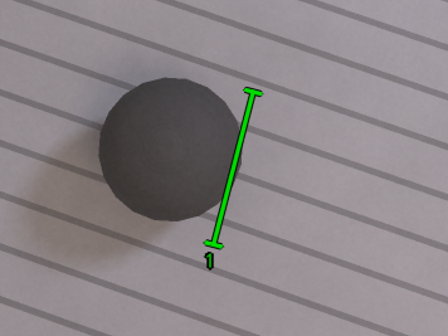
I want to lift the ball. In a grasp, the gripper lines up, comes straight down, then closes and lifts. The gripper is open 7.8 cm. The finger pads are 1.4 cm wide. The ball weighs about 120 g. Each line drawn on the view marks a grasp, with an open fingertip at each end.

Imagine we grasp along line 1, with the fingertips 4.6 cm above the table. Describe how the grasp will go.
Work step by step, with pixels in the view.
Open fingertips: (213, 244) and (253, 91)
Way in: clear.
The fingers overlap it by 1.6 cm from their tips.
They only catch its edge, so the first finger pushes it aside.
Answer: A finger catches its edge, and pushes it aside.
